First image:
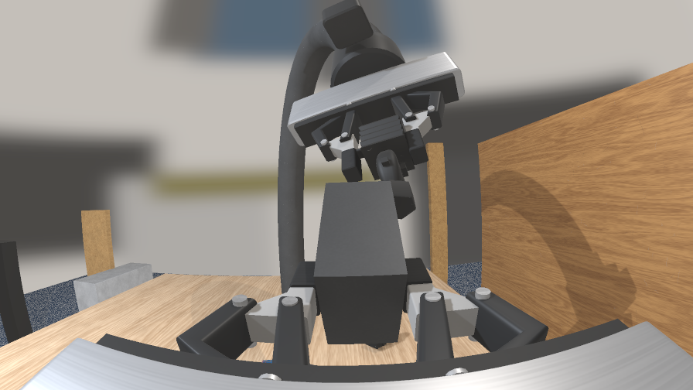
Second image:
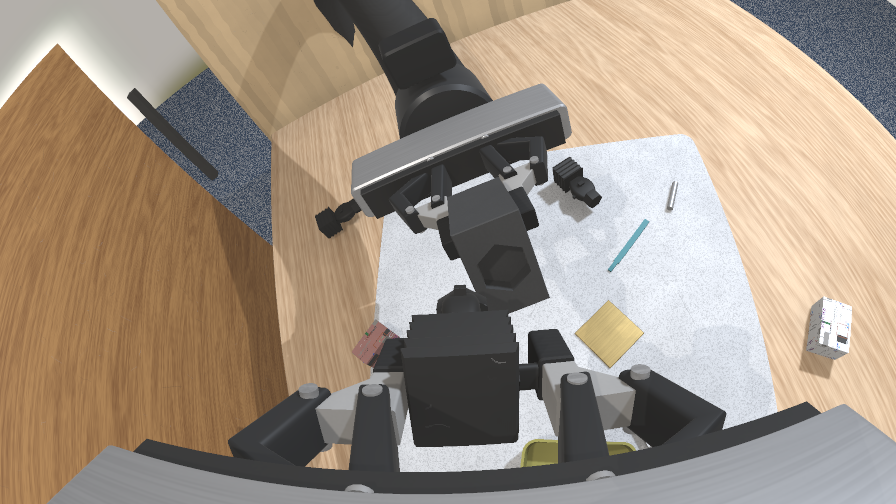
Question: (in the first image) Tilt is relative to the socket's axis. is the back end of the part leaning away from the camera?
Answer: no
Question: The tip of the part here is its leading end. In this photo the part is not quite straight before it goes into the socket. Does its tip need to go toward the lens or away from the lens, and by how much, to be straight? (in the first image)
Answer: Toward the lens, 12°
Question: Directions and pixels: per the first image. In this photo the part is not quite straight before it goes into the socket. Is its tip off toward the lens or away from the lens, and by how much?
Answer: Away from the lens, 12°
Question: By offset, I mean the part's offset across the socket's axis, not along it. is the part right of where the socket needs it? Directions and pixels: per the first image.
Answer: yes
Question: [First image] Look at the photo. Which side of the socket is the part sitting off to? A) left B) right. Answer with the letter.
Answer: B
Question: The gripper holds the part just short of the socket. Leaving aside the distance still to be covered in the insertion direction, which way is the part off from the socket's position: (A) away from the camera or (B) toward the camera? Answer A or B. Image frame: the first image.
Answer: A
